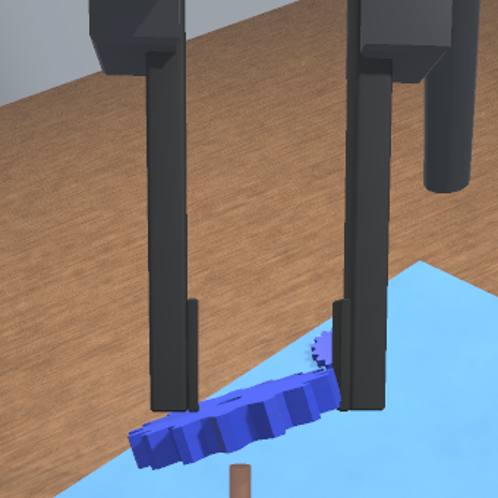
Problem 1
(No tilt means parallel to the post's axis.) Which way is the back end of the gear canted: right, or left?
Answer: It's canted left.
